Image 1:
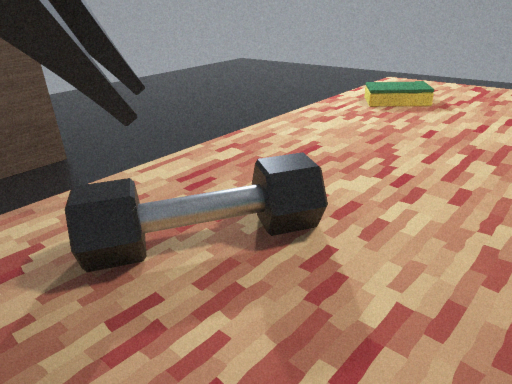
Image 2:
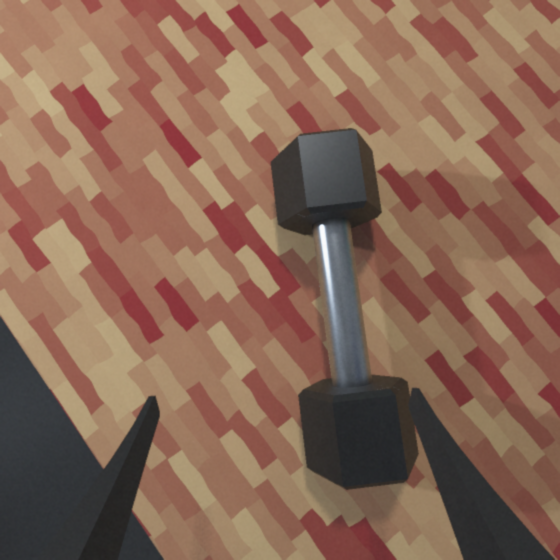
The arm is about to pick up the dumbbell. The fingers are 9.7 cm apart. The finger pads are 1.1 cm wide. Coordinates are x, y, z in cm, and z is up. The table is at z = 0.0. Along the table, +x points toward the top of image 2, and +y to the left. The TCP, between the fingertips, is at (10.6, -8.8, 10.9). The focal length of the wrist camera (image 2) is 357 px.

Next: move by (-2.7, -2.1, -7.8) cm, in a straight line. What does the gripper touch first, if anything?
The dumbbell

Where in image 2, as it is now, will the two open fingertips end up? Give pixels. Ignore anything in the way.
(236, 419) and (400, 414)

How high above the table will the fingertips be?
3.2 cm
